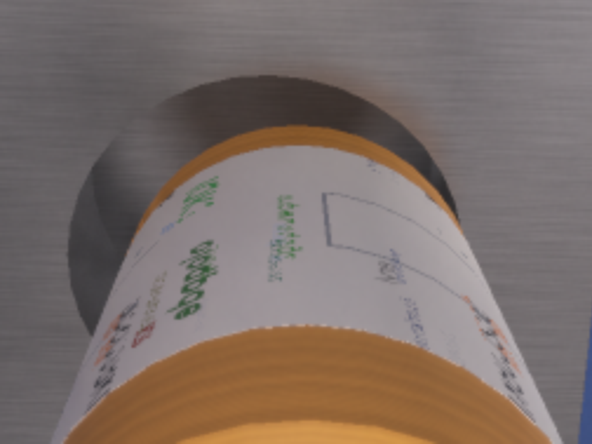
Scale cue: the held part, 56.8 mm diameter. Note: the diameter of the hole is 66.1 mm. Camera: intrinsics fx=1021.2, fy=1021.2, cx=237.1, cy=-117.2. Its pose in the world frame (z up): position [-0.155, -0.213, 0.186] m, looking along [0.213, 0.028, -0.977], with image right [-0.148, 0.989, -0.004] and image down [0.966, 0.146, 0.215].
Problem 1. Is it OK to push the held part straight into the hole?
No. Tilt the held part's tail end 11 degrees away from the camera, pivoting on its leading end. Shift the held part 5.2 mm left. Then guide it straight in.
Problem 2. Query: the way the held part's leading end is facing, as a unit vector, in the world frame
[0.18, 0.07, -0.98]
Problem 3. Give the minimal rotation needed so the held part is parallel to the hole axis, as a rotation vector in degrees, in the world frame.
[-4, 10, 0]
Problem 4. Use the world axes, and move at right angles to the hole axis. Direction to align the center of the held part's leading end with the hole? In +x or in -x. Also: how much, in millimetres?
1.6 mm -x
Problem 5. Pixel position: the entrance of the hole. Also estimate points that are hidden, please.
(264, 260)
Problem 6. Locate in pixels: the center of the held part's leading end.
(298, 296)
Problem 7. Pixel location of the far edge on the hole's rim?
(276, 429)
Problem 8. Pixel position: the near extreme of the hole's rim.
(252, 75)
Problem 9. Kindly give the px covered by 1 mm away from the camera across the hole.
5.4
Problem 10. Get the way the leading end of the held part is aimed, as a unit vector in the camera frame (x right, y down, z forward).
[0.05, -0.03, 1.00]
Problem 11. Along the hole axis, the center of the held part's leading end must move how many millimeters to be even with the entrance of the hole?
6.6 mm
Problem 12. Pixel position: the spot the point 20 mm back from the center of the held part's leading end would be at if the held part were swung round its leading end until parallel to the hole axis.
(306, 382)
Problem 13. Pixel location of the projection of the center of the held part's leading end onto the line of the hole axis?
(265, 283)
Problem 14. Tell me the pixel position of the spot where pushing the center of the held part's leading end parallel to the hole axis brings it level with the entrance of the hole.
(296, 272)
